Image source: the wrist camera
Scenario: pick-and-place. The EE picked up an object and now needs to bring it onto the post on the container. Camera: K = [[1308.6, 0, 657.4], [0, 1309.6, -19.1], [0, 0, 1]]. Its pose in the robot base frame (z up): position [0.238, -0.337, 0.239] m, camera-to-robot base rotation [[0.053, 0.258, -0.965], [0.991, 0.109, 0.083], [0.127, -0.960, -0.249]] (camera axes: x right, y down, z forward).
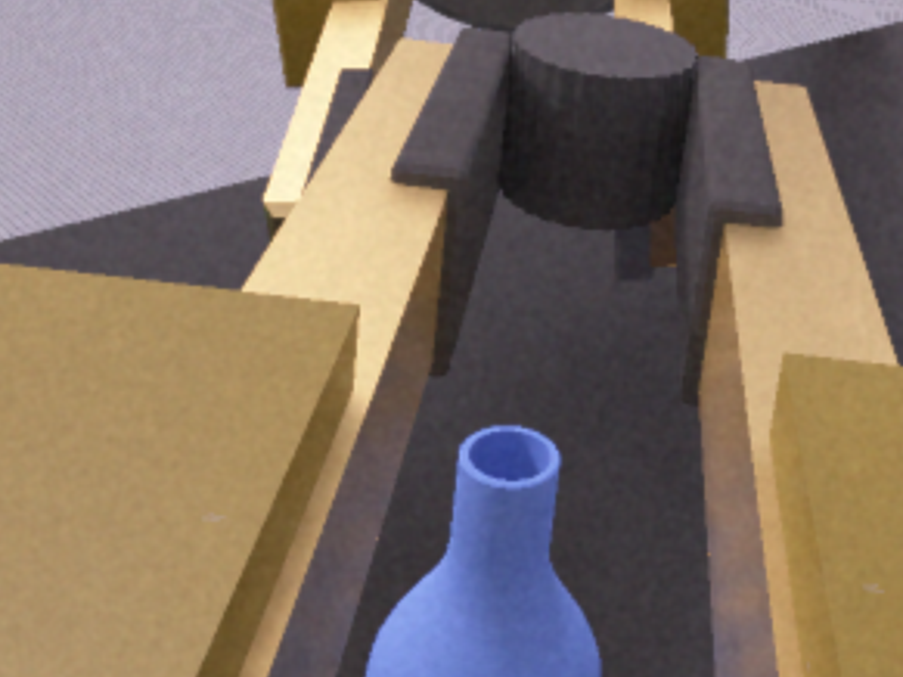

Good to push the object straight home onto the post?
Not yet. Shift the object 4.6 mm to the left and 9.9 mm further from the camera. Then guide it straight on.
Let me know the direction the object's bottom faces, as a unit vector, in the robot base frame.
[-0.03, -0.01, -1.00]
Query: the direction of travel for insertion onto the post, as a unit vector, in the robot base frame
[0.00, 0.00, -1.00]
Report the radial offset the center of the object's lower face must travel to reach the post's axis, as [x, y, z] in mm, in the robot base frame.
[-10.0, -4.3, 0.0]
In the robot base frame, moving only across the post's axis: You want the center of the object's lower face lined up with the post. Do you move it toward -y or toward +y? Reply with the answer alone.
-y
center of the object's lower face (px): (587, 187)
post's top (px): (510, 454)
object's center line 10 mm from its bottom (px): (599, 90)
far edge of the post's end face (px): (514, 425)
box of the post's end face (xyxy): [459, 425, 560, 486]
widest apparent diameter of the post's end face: 101 px
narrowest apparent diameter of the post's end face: 61 px
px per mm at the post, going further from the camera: 5.6
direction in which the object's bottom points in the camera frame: [-0.14, 0.95, 0.28]
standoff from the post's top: 36.7 mm
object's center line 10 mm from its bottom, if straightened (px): (599, 89)
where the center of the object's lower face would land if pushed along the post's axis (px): (546, 517)
